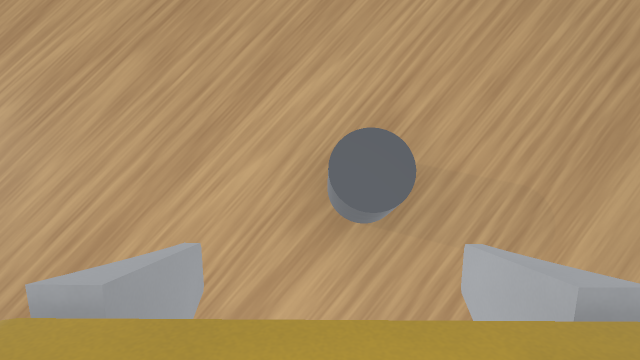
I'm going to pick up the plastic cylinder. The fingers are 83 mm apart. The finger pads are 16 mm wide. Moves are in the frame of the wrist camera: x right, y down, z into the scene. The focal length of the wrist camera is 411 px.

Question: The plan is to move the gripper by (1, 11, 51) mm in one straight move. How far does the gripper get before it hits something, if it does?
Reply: All the way

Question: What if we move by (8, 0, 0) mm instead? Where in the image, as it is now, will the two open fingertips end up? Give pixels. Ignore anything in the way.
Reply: (227, 266) and (488, 267)

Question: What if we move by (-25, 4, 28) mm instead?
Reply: (159, 261) and (373, 262)

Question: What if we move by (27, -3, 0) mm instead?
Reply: (285, 257) and (546, 258)
